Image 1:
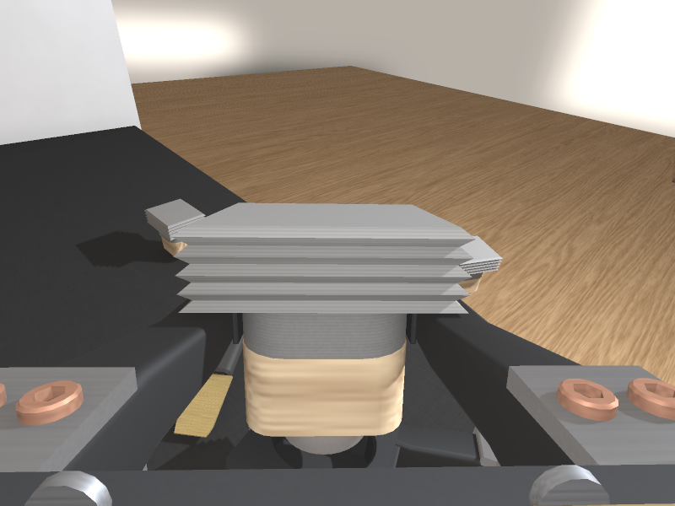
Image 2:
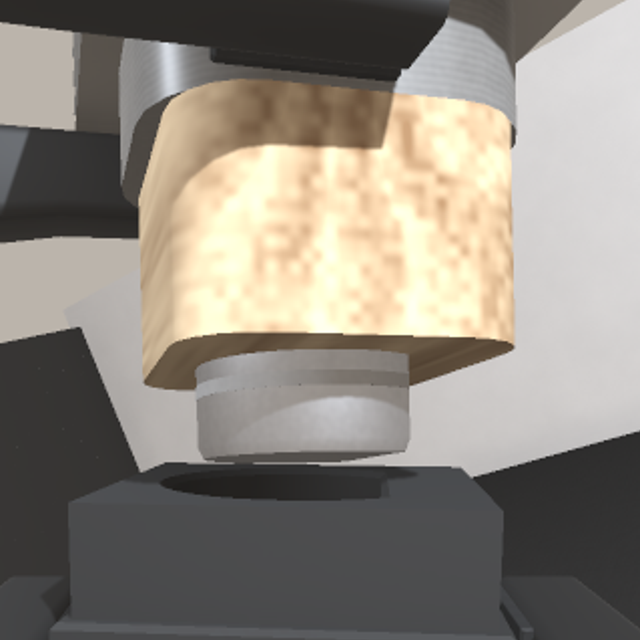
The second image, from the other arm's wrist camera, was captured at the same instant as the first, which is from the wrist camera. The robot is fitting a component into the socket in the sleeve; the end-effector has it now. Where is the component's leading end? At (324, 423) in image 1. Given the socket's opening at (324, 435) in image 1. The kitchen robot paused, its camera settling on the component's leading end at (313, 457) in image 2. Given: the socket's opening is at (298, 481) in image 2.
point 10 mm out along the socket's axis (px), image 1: (330, 403)
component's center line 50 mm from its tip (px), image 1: (325, 244)
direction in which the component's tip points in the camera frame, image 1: [-0.01, 0.97, 0.23]
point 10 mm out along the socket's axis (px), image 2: (299, 383)
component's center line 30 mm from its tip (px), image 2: (306, 167)
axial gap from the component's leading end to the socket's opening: 2.4 mm
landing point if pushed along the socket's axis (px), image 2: (313, 480)
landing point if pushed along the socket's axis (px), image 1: (323, 430)
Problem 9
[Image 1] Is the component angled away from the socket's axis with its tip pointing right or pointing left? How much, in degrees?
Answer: right, 8 degrees
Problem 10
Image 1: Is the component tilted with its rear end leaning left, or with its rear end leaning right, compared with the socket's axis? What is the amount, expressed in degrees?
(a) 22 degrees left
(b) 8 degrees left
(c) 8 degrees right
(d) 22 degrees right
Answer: b
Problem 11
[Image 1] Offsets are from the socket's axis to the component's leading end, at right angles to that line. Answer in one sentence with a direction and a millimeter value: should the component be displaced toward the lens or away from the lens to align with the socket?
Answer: It should be displaced 1.6 mm toward the lens.
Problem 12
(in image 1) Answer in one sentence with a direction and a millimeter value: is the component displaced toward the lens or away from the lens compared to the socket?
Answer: It is displaced 1.6 mm away from the lens.
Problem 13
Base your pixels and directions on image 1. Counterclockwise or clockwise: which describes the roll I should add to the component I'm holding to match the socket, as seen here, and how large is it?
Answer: Clockwise, 20°.
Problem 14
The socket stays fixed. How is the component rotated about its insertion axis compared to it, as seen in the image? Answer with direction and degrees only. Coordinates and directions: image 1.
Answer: counterclockwise 20 degrees
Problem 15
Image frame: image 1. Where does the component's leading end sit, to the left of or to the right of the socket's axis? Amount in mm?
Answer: left, 0.5 mm
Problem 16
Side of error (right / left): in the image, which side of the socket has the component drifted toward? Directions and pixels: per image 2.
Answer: Right
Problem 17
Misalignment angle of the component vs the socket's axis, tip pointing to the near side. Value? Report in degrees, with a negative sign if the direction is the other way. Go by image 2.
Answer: 8
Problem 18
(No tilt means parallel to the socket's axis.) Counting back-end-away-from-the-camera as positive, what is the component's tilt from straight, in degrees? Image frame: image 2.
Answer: 8 degrees
